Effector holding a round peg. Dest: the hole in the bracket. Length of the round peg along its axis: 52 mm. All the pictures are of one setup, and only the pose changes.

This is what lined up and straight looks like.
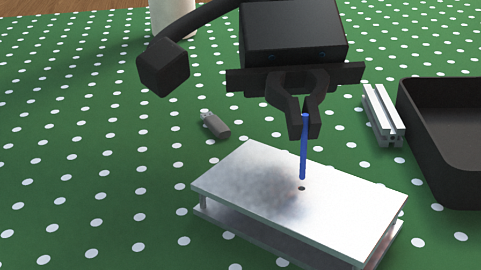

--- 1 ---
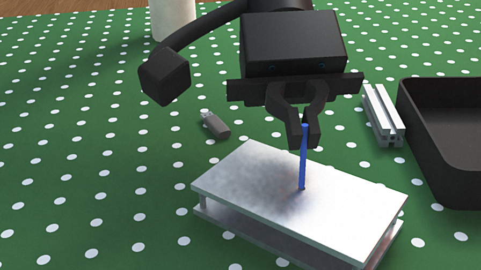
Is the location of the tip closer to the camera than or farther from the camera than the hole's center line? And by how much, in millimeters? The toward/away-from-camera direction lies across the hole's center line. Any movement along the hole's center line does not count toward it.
closer, 0.2 mm
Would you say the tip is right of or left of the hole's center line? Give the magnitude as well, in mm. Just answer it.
left, 0.2 mm
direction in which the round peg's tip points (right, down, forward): [0.02, 0.86, 0.52]

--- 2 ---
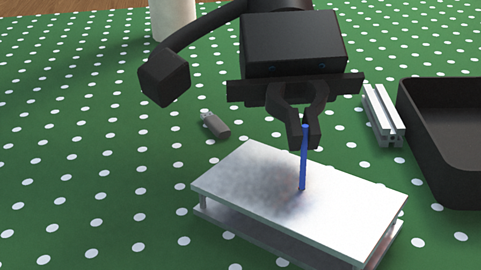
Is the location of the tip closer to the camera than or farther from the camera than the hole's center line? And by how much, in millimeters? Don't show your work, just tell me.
closer, 1.1 mm
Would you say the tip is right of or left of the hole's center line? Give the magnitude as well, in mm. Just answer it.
right, 0.2 mm
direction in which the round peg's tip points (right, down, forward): [0.03, 0.85, 0.52]

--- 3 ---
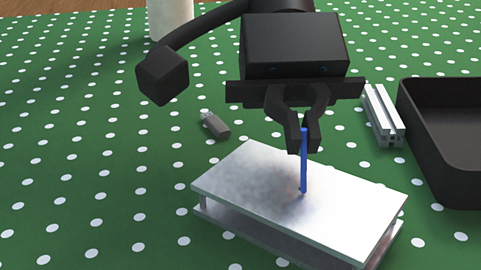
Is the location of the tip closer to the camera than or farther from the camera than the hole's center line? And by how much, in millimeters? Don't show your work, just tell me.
closer, 6.0 mm
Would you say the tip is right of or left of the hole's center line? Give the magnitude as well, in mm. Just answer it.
right, 1.5 mm
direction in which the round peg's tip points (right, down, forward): [0.07, 0.85, 0.52]
